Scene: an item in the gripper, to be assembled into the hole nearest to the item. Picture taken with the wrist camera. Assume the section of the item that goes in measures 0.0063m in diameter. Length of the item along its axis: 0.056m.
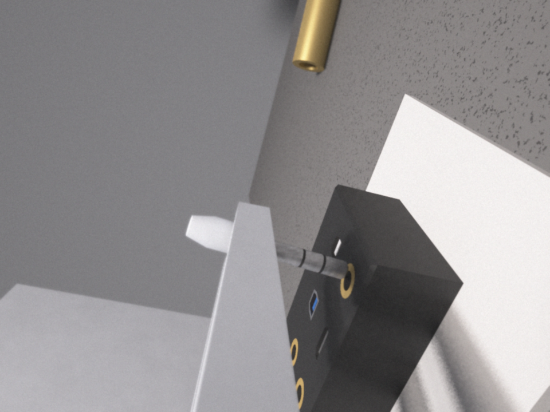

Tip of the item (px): (345, 270)
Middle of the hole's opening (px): (347, 280)
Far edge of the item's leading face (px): (342, 270)
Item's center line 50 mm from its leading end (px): (206, 230)
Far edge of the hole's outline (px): (343, 279)
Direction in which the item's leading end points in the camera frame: [0.93, 0.29, 0.23]
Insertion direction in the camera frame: [0.96, 0.22, 0.17]
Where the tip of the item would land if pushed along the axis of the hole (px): (349, 271)

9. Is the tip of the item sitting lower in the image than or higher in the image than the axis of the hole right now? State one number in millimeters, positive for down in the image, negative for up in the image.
-3

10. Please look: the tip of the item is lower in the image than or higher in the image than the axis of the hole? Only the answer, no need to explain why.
Higher

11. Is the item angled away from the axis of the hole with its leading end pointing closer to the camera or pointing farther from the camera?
Farther

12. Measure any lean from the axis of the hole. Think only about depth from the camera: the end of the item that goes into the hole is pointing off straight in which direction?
Away from the camera
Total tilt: 6 degrees
